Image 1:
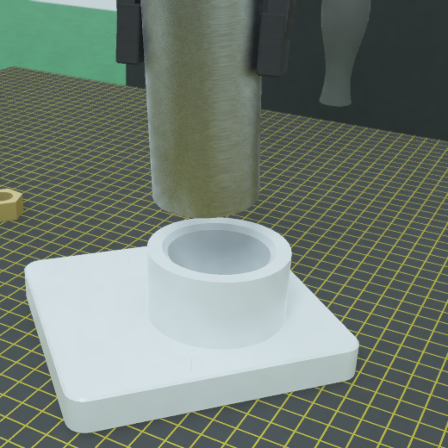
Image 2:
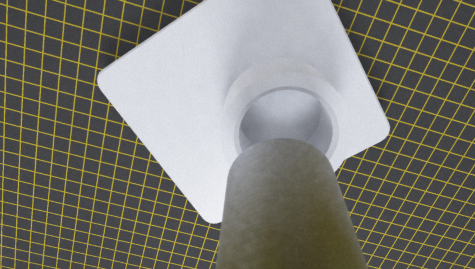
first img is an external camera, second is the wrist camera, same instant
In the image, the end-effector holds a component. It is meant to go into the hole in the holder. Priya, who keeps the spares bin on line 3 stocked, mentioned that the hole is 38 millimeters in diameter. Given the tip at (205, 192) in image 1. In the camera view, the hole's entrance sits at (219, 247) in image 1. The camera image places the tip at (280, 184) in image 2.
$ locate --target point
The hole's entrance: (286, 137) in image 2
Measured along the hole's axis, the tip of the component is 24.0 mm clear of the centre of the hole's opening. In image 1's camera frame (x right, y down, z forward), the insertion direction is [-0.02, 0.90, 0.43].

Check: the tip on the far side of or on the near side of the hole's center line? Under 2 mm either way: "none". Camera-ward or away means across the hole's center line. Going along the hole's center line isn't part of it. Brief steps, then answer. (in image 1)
Image 1: tip at (205, 192), hole at (219, 247)
Image 2: tip at (280, 184), hole at (286, 137)
Let g be the gap along the axis, d the offset away from image 1's camera, and s the offset to the right in image 1
s ≈ -5.6 mm
In image 1 it looks 18.6 mm out along the axis: 0.89 g + 0.45 d + 0.01 s = 18.6
In image 2 it looks 15.1 mm out along the axis: 0.42 g - 0.9 d + 0.14 s = 15.1
Solving: g = 24.2 mm, d = -6.4 mm
Answer: Near side

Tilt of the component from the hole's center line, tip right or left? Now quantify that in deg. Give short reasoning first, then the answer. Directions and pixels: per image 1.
Tip at (205, 192)
50 mm back along its center line: (202, 49)
If it were straight, that would be at (211, 46)
The difference has a component of 8.5 px left
At about 3.18 px/mm, that's 8.5 / 3.18 = 2.7 mm
Its rear end leans asin(2.7 / 50) = 3° that way, so its tip points right
Answer: Right, 3°

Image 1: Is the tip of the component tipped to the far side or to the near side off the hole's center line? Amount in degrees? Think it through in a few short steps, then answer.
If it were straight, the component would be seen about 67° from end-on
It's seen about 63° from end-on
Its rear end leans 67 - 63 = 4° to the near side, so its tip points to the far side
Answer: Far side, 4°
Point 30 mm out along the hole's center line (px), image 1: (223, 170)
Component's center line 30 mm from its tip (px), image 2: (287, 253)
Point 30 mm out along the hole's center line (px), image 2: (297, 175)
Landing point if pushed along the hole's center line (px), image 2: (274, 153)
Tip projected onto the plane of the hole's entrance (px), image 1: (203, 254)

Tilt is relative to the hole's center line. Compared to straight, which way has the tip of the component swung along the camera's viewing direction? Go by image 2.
Toward the camera

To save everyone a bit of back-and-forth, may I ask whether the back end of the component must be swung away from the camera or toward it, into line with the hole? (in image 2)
Toward
